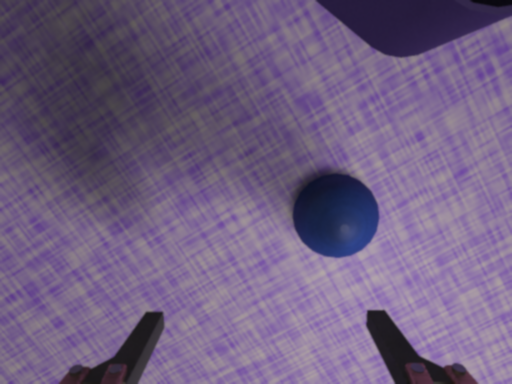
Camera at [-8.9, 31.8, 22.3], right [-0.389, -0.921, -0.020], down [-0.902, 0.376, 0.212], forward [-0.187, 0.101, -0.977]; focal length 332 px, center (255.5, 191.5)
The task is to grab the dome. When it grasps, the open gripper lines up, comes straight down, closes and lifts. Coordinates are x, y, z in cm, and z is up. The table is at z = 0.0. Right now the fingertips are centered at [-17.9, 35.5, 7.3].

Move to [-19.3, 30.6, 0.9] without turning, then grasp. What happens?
A finger catches its edge, and pushes it aside.

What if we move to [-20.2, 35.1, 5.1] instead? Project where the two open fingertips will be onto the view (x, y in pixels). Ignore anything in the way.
[197, 327] and [373, 326]

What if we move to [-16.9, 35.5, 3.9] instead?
[172, 272] and [343, 270]

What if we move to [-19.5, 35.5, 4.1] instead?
[190, 310] and [358, 309]

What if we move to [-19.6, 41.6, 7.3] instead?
[74, 383] and [265, 383]

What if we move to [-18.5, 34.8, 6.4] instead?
[185, 313] and [377, 312]

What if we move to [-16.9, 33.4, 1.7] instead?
[209, 246] and [365, 244]

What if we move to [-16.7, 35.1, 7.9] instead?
[155, 303] and [368, 302]

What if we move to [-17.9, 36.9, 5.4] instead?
[151, 308] and [332, 307]
